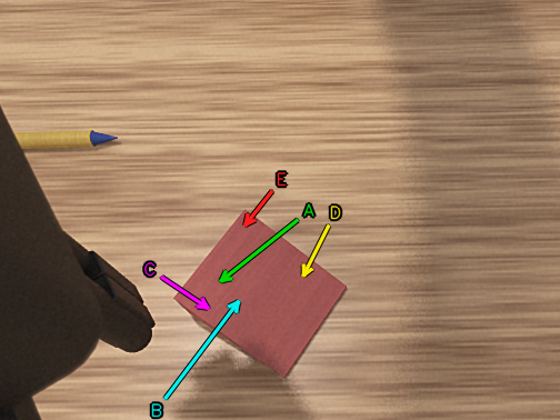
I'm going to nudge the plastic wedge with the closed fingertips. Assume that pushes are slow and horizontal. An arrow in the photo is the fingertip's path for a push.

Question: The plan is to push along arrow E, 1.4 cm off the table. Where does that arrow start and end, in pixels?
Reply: From [271, 191] to [245, 224]

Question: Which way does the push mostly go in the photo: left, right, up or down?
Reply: down

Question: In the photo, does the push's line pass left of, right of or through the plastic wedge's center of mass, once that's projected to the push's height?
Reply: Left of it

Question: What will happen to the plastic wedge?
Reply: It slides, and turns counterclockwise by about 10° (seen from above).
